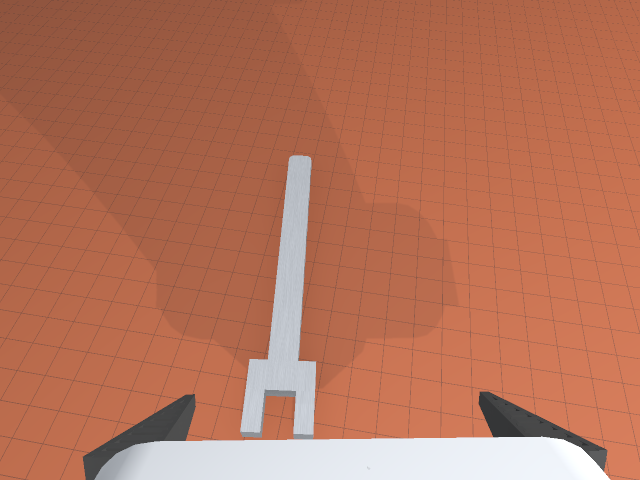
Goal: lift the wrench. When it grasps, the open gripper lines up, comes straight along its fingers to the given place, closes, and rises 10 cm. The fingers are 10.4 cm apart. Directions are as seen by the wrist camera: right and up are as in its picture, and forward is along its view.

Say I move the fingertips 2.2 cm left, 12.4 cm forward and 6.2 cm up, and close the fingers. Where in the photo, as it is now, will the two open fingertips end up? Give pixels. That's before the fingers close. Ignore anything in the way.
(213, 234) and (378, 234)

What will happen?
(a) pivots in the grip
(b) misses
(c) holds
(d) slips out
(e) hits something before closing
c
